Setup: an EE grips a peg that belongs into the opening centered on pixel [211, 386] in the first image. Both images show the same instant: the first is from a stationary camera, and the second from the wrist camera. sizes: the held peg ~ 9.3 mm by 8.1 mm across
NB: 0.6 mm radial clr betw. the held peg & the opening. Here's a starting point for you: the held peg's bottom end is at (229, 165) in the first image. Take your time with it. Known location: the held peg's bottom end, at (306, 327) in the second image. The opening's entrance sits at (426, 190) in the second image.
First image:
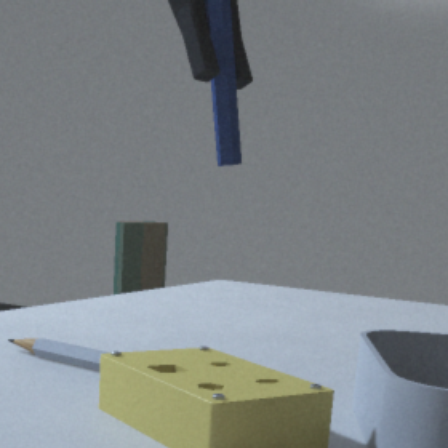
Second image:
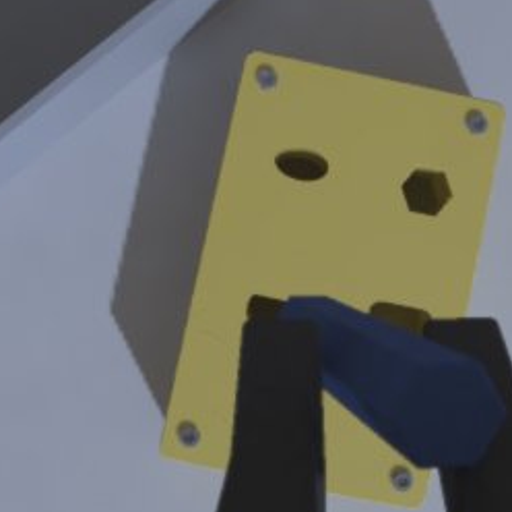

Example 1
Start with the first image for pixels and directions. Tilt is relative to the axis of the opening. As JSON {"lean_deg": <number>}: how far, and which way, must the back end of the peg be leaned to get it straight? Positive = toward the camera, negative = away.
{"lean_deg": -5}

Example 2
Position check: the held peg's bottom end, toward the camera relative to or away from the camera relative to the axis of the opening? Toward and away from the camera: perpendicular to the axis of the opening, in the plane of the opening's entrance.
away

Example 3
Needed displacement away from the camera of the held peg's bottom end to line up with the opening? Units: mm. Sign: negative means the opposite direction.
-33.9

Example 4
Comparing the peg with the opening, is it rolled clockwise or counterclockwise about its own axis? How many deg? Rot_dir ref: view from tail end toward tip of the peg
12° counterclockwise
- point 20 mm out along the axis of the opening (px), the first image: (215, 330)
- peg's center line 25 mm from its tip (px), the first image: (224, 93)
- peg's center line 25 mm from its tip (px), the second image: (351, 355)
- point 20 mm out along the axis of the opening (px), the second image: (441, 183)
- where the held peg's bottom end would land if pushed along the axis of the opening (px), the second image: (297, 303)
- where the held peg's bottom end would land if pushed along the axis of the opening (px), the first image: (215, 366)

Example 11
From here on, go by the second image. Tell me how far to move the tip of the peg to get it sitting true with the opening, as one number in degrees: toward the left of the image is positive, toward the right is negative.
-9°

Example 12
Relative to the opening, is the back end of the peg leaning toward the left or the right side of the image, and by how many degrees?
Toward the right side, 9 degrees

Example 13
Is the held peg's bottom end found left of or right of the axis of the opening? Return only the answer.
left

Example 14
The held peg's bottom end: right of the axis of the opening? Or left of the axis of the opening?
left
